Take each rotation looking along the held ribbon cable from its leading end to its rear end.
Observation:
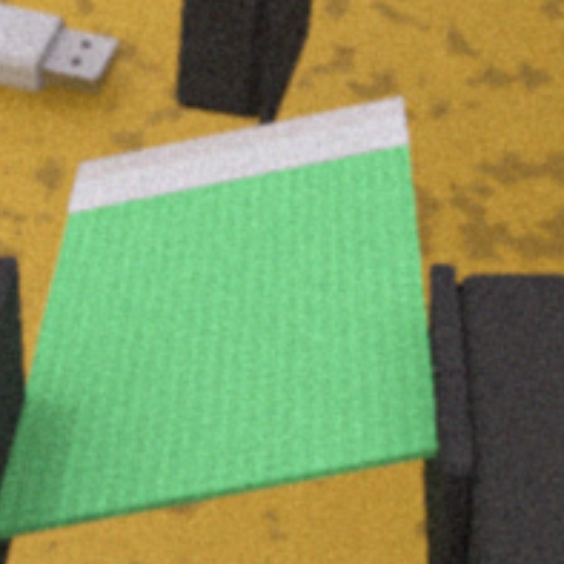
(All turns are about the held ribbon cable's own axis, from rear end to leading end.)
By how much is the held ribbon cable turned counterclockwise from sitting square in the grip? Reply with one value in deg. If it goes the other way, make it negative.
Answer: -13.1
